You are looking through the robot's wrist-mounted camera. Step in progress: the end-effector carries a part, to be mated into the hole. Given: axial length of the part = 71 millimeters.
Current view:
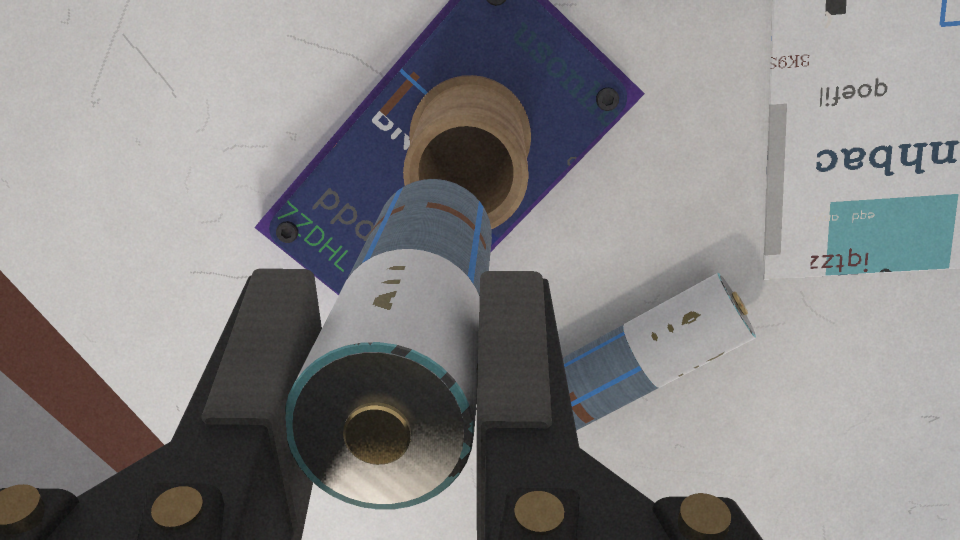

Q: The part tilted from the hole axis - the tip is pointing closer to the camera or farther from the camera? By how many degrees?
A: 0.5 deg farther
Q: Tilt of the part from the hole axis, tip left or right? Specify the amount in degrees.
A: 1.5 deg right
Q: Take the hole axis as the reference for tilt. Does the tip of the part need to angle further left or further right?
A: Further left
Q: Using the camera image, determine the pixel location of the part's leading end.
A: (434, 234)
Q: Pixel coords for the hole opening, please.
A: (465, 175)
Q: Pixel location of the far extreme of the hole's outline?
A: (458, 220)
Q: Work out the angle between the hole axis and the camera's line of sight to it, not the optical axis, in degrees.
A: 15.0
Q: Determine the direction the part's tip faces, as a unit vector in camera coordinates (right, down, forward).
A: [0.04, -0.34, 0.94]
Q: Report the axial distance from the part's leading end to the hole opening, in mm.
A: 41.7
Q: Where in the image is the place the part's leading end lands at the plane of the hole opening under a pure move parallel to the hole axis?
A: (446, 175)
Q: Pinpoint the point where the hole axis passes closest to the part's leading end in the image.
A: (458, 234)
